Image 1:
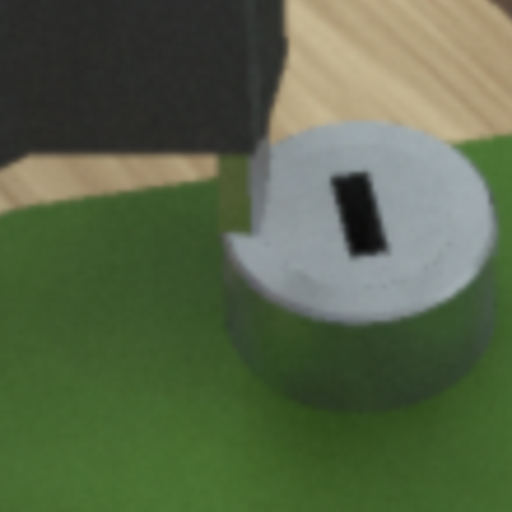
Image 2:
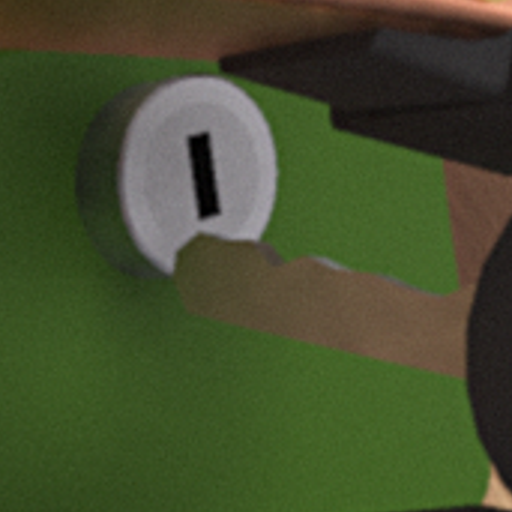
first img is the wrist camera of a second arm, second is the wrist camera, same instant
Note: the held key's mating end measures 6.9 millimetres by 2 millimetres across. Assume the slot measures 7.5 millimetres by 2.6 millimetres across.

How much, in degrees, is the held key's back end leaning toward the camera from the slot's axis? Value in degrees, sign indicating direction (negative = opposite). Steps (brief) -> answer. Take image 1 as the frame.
If it were straight, the held key would be seen about 44° from end-on
It's seen about 38° from end-on
Its back end leans 44 - 38 = 6° toward the camera, so its tip points away from the camera
Final answer: 6
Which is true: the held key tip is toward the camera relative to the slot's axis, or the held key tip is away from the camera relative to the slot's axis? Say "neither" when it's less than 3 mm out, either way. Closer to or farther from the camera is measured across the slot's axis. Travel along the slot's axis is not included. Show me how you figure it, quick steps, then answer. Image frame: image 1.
Image 1: tip at [246, 220], slot at [359, 214]
Image 2: tip at [183, 265], slot at [203, 176]
Let g be the gap along the axis, d the offset away from image 1's camera, and s the offset to the right in image 1
s ≈ -7.2 mm
In image 1 it looks -0.2 mm out along the axis: 0.69 g + 0.72 d + 0.02 s = -0.2
In image 2 it looks 6.9 mm across the axis (down is positive): -1.0 d - 0.01 s = 6.9
Solving: g = 7.0 mm, d = -6.8 mm
Final answer: toward
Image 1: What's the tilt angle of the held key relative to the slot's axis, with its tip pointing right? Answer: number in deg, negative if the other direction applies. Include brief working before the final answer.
Tip at [246, 220]
10 mm back along its center line: [244, 117]
If it were straight, that would be at [241, 106]
The difference has a component of 3.2 px right
At about 16.51 px/mm, that's 3.2 / 16.51 = 0.2 mm
Its back end leans asin(0.2 / 10) = 1° that way, so its tip points left
Final answer: -1
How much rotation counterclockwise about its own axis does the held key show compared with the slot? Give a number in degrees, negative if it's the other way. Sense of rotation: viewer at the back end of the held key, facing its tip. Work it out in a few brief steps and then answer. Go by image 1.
Across its tip, its midline runs from [231, 218] to [262, 223]
Matched to the slot, that would run from [231, 223] to [262, 218]
So it's rolled about 21° clockwise
Final answer: -21
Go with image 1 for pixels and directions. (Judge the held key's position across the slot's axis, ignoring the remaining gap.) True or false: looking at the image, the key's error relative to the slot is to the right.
False
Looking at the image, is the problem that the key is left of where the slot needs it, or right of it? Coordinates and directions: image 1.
It's left of it.
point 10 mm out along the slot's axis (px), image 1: [356, 104]
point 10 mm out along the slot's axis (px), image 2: [266, 171]
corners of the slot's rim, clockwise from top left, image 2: [185, 136], [209, 130], [221, 214], [198, 221]
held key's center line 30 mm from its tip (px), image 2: [439, 316]
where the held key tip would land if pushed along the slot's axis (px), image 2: [142, 264]
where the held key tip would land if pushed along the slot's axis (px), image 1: [250, 297]
